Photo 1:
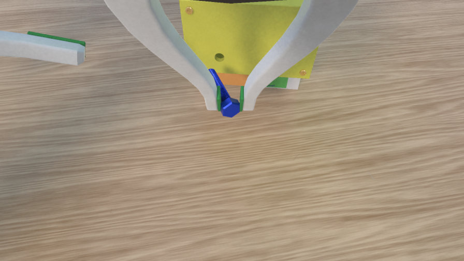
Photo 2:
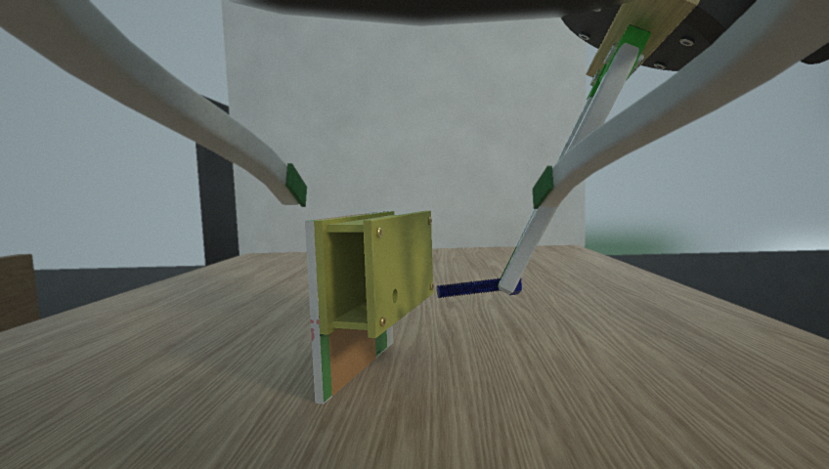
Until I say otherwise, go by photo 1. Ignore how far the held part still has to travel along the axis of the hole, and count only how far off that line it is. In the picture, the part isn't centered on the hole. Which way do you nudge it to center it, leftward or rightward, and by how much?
Rightward, 3.5 mm

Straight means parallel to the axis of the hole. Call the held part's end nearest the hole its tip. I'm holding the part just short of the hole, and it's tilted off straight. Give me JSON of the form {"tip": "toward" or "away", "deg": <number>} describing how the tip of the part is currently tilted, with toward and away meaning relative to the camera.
{"tip": "away", "deg": 9}

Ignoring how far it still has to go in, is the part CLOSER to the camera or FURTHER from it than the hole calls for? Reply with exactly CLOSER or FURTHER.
CLOSER

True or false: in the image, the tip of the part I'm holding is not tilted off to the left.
False

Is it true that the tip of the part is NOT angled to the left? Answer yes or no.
no
